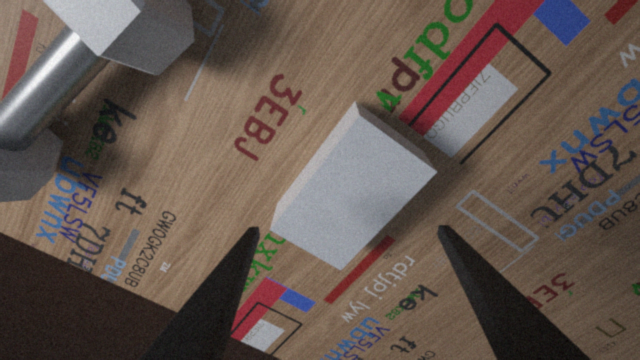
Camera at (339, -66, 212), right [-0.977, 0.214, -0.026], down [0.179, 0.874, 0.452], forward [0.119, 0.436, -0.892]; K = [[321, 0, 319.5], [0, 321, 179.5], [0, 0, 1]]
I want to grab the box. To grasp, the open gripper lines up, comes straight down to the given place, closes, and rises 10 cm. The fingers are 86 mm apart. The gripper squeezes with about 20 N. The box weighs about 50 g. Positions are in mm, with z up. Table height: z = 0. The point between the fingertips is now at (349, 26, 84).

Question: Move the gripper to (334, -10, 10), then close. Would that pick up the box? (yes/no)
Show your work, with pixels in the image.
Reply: Open fingertips: (288, 113) and (424, 110)
Their height above the table: 10 mm
Way in: clear.
The fingers overlap it by 24 mm from their tips.
They meet a corner or a slope.
That's too steep for friction to hold.
Answer: no

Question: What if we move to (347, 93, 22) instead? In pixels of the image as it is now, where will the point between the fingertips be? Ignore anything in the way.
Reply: (362, 253)

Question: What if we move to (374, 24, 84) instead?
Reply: (296, 234)

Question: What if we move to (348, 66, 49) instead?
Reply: (357, 248)

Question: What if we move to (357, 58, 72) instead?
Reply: (341, 264)
